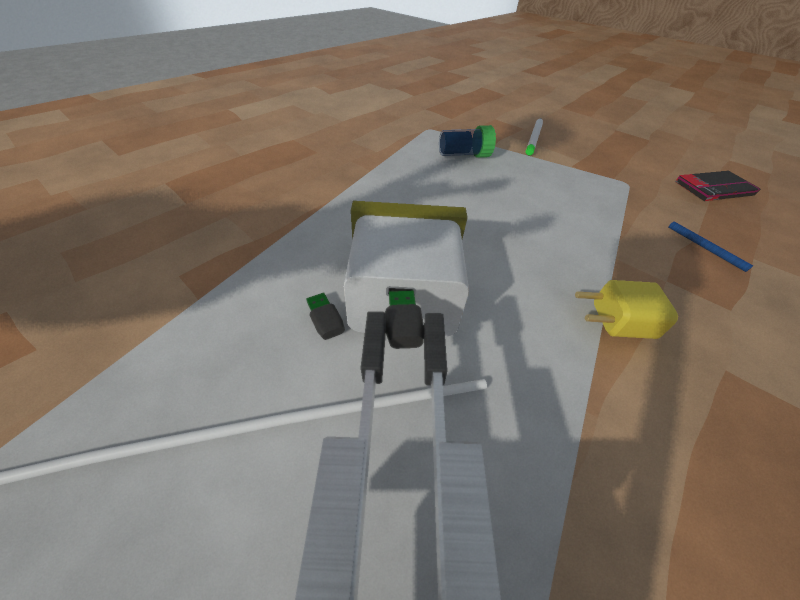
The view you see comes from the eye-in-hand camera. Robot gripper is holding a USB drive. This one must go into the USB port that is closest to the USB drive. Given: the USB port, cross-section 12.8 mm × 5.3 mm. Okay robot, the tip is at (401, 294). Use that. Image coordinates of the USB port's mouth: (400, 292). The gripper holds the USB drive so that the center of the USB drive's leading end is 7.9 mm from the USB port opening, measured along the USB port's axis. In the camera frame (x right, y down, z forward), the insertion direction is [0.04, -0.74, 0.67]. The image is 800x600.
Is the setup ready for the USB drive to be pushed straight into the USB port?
Not yet. Swing the USB drive's tail end 5° to the left and 9° further from the camera, pivoting on its tip. Turn it 3° clockwise, as seen from its tail end. Move the USB drive 7 mm further from the camera. Then slide it straight in.
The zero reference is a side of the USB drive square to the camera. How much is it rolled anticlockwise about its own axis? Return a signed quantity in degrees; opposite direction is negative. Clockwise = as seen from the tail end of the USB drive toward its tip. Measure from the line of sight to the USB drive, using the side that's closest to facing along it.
-5
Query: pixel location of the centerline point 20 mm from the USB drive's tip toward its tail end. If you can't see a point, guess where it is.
(404, 323)
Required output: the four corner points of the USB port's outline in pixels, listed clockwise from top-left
(388, 287), (413, 289), (412, 296), (388, 294)
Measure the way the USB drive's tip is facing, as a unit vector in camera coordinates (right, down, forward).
[-0.06, -0.63, 0.77]
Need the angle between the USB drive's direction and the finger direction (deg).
11°
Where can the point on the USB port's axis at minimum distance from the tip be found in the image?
(400, 303)
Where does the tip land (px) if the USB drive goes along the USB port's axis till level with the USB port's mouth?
(401, 282)
